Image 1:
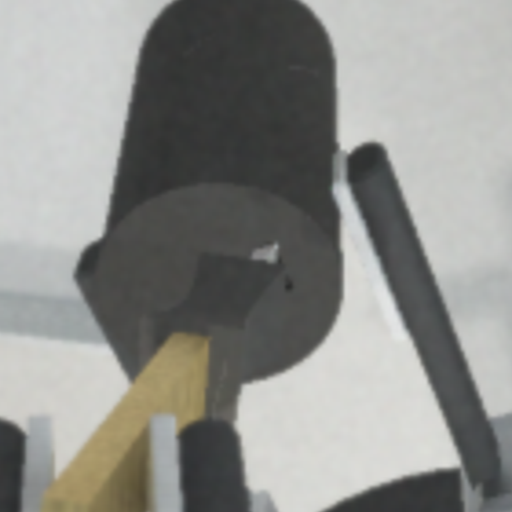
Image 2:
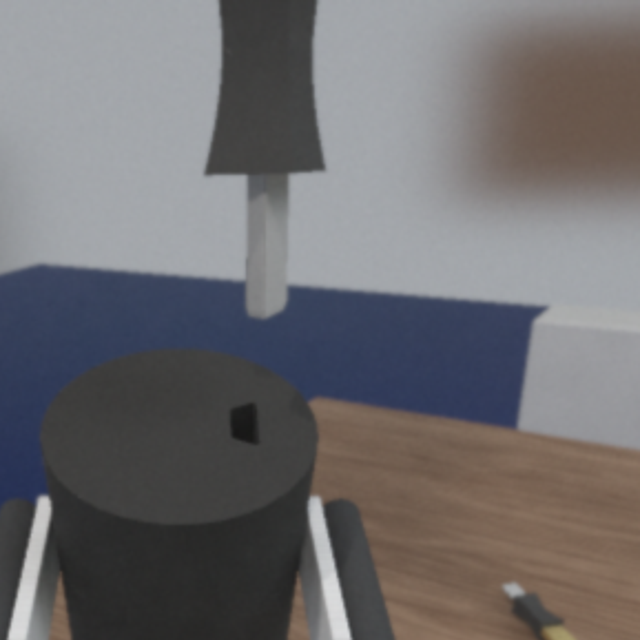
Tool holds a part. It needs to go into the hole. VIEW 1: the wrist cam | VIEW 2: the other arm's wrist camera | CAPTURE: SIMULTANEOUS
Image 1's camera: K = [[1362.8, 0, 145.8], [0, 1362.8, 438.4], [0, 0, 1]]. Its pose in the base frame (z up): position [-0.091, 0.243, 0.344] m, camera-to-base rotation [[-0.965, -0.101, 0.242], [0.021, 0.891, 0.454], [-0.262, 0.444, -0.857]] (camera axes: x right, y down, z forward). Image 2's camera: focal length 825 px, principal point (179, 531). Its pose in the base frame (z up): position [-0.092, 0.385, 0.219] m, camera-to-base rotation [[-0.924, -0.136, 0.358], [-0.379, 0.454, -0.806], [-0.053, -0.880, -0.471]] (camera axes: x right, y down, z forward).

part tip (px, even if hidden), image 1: (264, 271)
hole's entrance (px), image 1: (271, 269)
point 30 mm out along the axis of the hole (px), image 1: (266, 431)
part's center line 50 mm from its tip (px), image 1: (150, 432)
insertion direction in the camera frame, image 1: [0.09, -0.67, 0.74]
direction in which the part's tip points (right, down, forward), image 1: [0.27, -0.38, 0.89]
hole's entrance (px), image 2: (244, 422)
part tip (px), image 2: (264, 313)
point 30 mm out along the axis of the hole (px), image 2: (263, 151)
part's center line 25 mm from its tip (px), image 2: (268, 53)
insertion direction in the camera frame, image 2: [0.00, 0.70, 0.72]
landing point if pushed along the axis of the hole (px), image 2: (258, 388)
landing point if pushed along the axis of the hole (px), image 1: (266, 222)
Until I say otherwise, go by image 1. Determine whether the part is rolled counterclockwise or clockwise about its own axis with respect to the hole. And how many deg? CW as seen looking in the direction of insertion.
clockwise, 25°
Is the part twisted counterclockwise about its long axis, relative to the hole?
no
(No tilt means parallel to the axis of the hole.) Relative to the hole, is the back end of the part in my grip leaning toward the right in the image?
No
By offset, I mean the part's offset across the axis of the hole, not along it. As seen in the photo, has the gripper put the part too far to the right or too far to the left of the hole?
It has put it too far to the left.
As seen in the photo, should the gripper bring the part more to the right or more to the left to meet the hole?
It should bring it more to the right.
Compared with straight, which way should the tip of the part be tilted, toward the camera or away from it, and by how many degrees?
Toward the camera, 19°
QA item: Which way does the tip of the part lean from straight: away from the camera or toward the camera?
The tip leans 19° away from the camera.
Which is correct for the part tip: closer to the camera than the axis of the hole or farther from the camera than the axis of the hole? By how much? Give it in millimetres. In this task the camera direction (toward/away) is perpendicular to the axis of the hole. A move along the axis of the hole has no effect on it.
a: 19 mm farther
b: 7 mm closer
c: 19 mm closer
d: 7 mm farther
b
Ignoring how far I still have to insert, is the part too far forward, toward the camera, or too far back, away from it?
It's too far forward.
